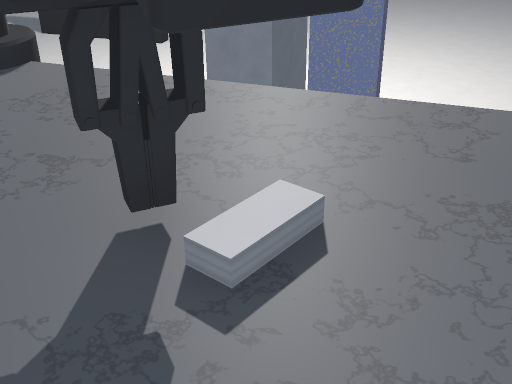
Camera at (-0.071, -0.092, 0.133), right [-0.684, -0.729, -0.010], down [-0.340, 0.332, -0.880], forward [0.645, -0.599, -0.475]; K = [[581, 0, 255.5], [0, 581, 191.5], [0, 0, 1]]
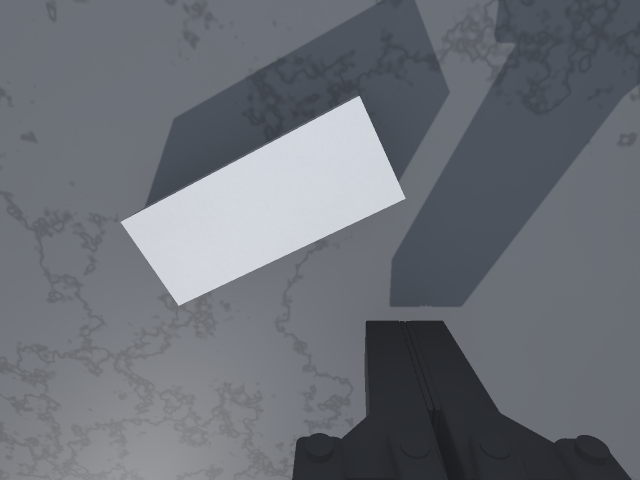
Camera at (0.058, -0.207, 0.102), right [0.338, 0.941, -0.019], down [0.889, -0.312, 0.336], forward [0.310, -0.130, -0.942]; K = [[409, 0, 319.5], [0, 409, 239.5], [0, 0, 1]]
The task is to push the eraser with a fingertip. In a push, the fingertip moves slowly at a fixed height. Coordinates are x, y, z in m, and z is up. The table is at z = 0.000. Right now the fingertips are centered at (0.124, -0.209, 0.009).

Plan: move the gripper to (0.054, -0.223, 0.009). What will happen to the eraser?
It slides, and turns counterclockwise by about 65° (seen from above).
